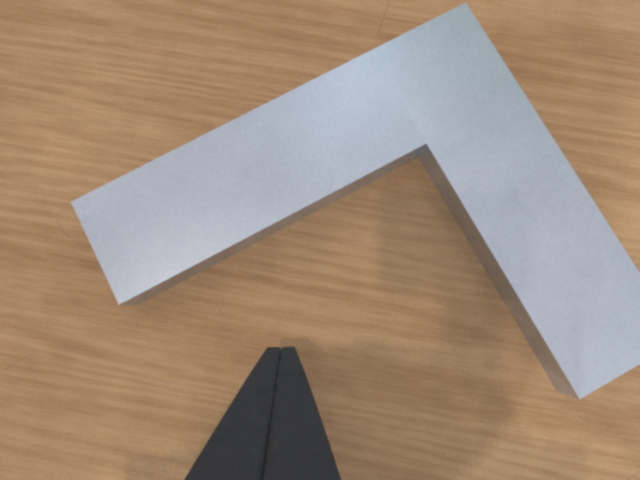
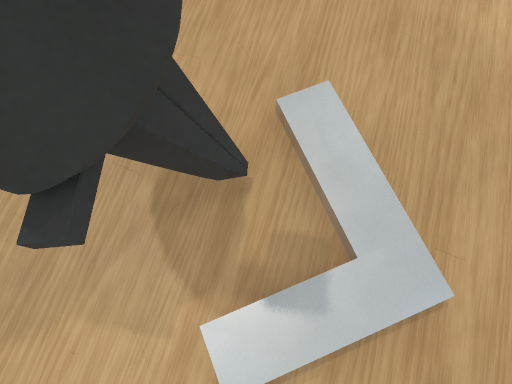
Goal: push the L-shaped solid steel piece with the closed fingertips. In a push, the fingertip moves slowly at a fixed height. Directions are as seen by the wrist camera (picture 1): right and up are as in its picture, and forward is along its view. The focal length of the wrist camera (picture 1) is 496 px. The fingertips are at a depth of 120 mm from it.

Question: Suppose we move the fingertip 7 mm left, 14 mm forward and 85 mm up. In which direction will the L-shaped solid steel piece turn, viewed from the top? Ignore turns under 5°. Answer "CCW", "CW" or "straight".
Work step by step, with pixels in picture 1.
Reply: The push goes from (282, 373) to (262, 45).
In picture 1, it goes mostly up.
The center of mass is at (391, 186).
The push's line passes left of the center of mass.
Pushing up, left of the center of mass, turns it clockwise.
Answer: CW
